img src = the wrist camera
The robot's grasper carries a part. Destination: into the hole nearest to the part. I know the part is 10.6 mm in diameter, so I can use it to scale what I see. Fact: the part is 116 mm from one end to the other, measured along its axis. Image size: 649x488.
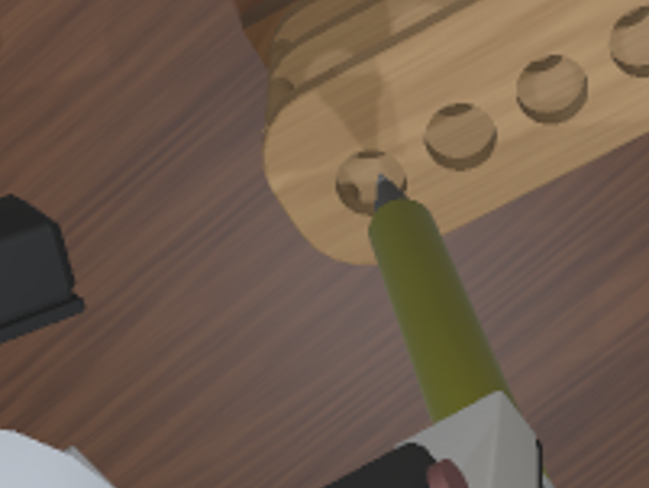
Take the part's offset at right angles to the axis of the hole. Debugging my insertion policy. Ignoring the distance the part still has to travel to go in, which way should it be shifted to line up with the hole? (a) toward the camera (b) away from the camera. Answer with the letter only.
b
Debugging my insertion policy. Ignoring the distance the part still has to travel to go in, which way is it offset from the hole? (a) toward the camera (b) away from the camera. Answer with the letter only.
a
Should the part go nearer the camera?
No
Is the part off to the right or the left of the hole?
It's off to the right.
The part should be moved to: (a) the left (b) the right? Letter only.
a
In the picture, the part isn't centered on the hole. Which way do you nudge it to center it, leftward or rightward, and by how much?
Leftward, 1.7 mm
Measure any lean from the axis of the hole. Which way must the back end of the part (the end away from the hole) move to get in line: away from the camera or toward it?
Away from the camera
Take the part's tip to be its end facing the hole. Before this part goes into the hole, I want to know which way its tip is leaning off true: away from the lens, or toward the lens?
Away from the lens
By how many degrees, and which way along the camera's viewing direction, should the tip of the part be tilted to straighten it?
4° toward the camera
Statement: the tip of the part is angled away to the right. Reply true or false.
false
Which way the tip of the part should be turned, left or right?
It should be turned to the right.
